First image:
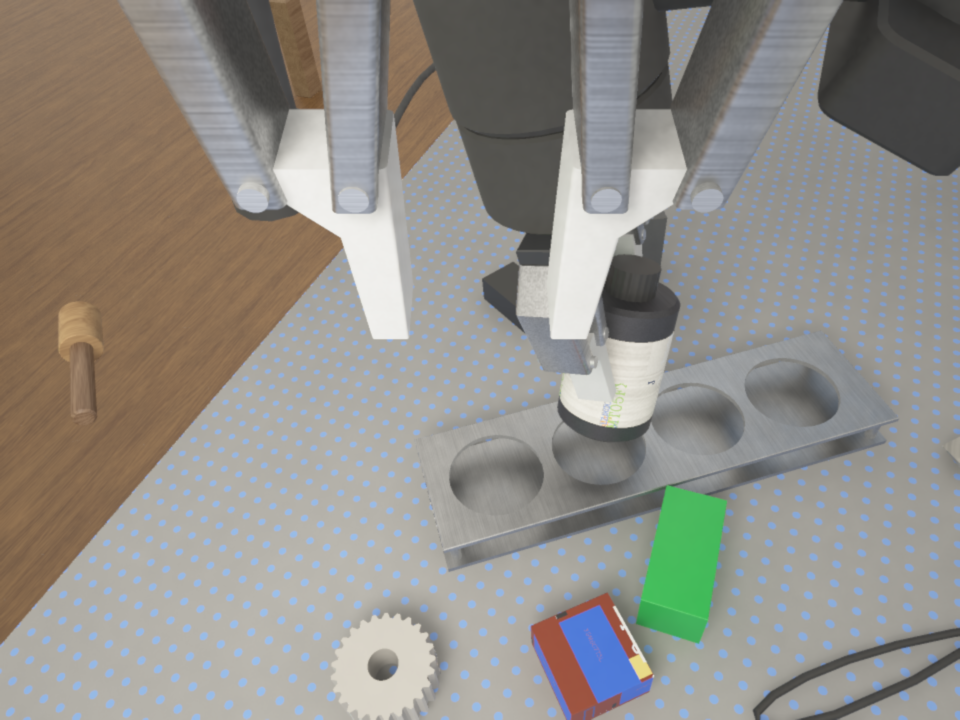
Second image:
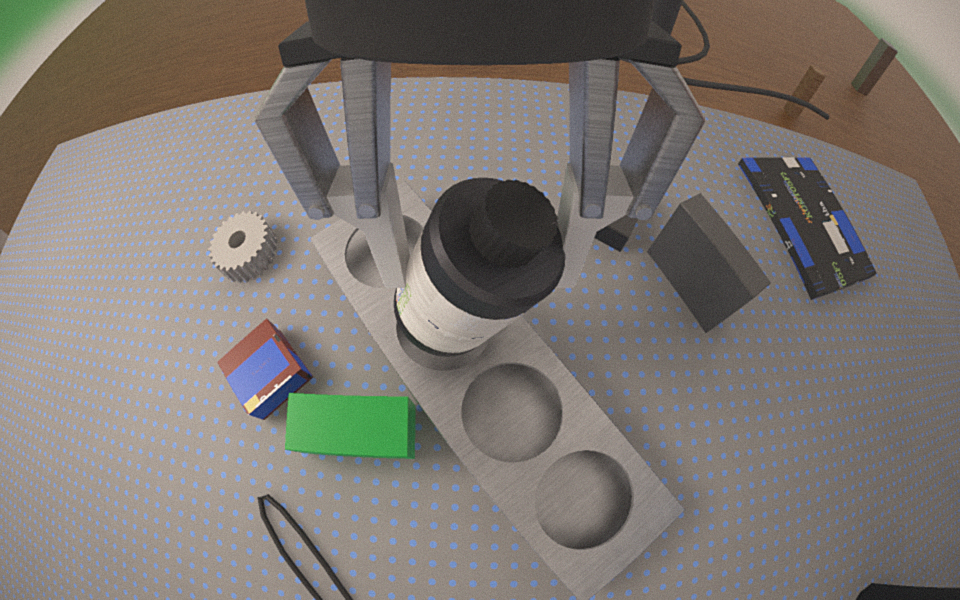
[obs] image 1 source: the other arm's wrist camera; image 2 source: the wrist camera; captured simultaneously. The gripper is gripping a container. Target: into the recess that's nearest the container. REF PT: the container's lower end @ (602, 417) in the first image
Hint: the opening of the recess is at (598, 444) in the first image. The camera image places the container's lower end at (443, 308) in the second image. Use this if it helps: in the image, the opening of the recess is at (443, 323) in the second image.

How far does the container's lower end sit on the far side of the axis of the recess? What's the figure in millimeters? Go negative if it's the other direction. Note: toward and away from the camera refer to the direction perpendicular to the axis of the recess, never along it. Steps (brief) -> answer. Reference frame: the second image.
The second image: leading end at (443, 308), recess at (443, 323)
The first image: leading end at (602, 417), recess at (598, 444)
Let g be the gap along the axis, d the offset away from the second image's camera, and s the offset to the right in the second image
s ≈ 0.9 mm
In the second image it looks 6.6 mm out along the axis: 0.36 g + 0.93 d - 0.01 s = 6.6
In the first image it looks 12.8 mm out along the axis: 0.59 g + 0.02 d + 0.81 s = 12.8
Solving: g = 20.5 mm, d = -0.8 mm
Answer: -0.8
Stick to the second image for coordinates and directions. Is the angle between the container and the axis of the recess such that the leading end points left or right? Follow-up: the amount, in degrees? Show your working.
Leading end at (443, 308)
50 mm back along its center line: (486, 255)
If it were straight, that would be at (433, 244)
The difference has a component of 51.0 px right
At about 3.22 px/mm, that's 51.0 / 3.22 = 15.8 mm
Its top leans asin(15.8 / 50) = 18° that way, so its leading end points left
Answer: 18° left
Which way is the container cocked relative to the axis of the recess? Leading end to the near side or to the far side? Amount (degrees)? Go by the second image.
6° to the far side
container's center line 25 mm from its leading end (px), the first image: (612, 370)
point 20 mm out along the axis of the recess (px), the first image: (600, 419)
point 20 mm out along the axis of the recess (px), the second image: (440, 307)
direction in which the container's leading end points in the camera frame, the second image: [-0.35, 0.34, 0.87]
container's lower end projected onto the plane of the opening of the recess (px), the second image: (445, 325)
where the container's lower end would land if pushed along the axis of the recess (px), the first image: (600, 443)
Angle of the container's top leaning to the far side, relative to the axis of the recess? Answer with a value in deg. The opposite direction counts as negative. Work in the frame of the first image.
18
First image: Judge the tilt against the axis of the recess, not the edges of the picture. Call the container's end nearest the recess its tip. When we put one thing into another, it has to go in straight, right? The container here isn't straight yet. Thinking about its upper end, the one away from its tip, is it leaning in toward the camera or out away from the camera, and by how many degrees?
Out away from the camera, 18 degrees.
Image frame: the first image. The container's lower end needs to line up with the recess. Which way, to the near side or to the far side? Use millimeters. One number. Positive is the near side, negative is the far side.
0.8
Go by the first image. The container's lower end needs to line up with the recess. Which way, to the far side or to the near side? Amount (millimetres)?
0.8 mm to the near side
